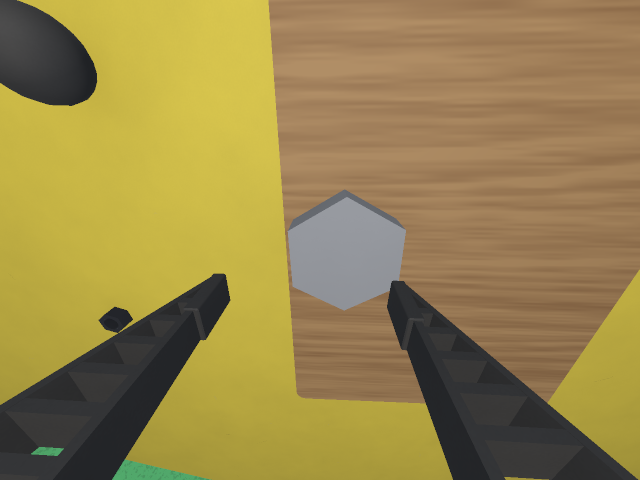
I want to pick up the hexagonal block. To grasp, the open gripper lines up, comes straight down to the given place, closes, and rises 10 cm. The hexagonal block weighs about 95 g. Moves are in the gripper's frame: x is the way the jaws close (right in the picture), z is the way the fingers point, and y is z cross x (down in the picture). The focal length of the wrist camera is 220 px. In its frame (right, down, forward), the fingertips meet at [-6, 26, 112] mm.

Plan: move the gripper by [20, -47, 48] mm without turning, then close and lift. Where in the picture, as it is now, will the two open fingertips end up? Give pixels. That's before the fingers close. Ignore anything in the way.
[280, 180] and [413, 184]

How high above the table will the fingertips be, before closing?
11 mm

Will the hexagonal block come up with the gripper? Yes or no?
No

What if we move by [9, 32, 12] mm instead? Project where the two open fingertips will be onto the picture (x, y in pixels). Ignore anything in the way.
[258, 318] and [390, 325]

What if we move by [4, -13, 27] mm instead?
[250, 242] and [388, 247]

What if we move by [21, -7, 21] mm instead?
[277, 257] and [417, 263]

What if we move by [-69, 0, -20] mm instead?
[56, 307] and [239, 316]
